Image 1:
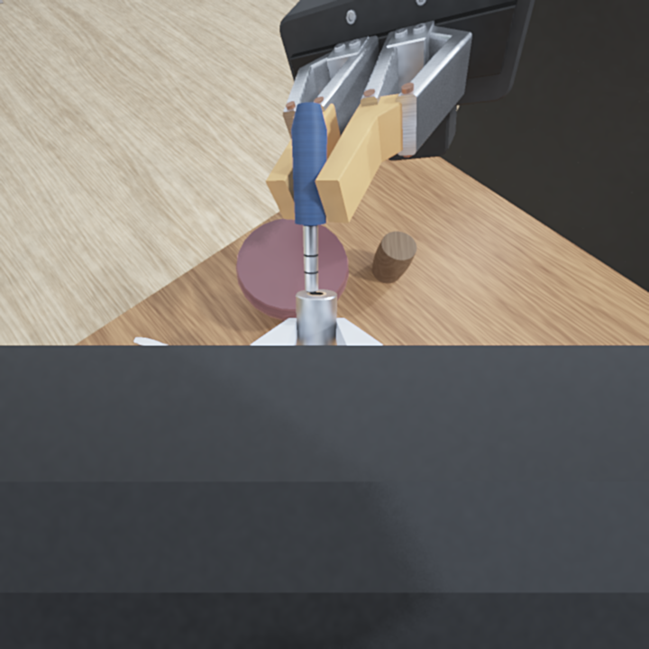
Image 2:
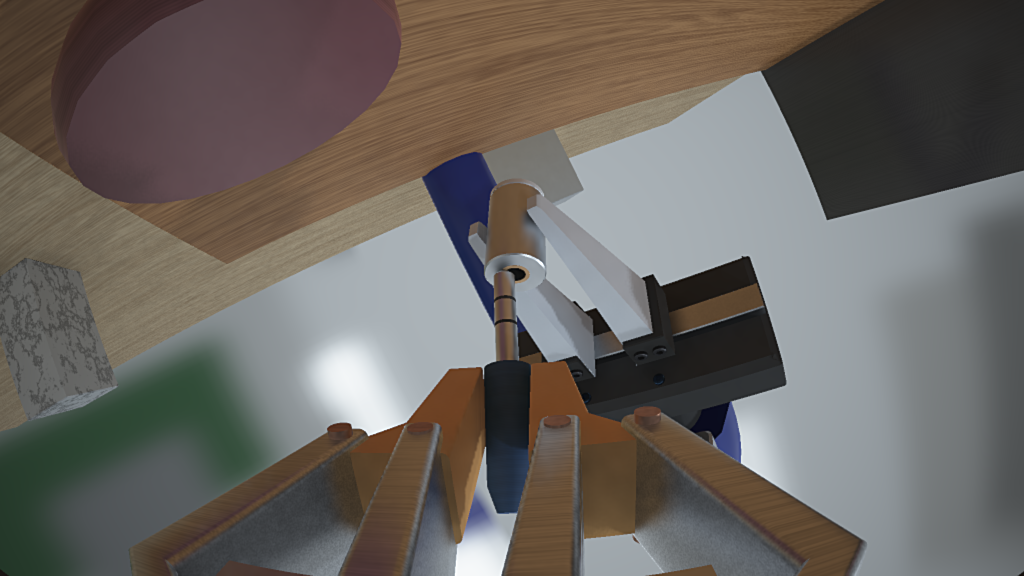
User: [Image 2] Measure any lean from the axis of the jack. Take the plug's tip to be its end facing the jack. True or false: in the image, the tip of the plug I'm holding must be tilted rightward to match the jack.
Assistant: True

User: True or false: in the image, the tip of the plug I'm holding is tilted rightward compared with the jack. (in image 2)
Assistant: False

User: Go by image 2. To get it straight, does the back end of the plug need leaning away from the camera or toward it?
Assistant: Toward the camera

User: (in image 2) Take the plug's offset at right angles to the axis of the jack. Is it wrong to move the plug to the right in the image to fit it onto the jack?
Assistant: No

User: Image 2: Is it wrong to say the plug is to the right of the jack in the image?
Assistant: Yes
